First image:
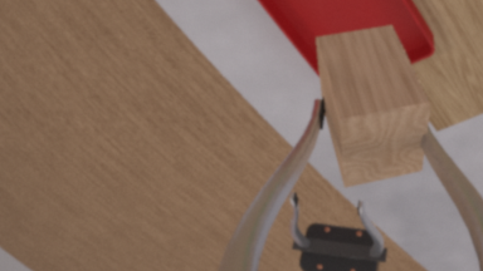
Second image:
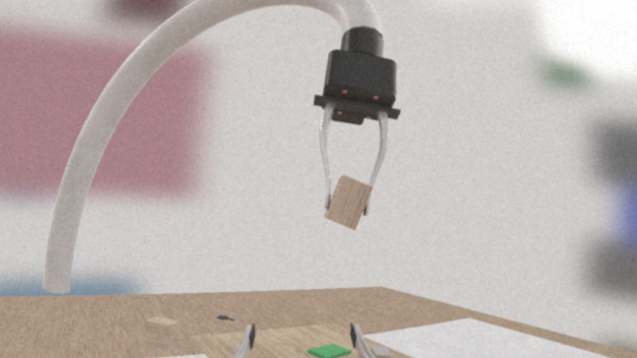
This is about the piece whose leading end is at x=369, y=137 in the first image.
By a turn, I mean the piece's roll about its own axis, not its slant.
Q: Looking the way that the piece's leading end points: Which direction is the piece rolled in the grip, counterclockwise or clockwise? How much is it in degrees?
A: Counterclockwise, 14.1°

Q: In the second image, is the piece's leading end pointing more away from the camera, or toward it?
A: Toward

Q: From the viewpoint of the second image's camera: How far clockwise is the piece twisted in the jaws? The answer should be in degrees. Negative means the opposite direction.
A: +14.1

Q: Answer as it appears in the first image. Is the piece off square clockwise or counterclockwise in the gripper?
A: Counterclockwise

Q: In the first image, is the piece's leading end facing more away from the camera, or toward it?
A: Away

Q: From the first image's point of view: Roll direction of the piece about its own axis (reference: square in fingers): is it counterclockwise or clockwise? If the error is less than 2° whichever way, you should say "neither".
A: Counterclockwise
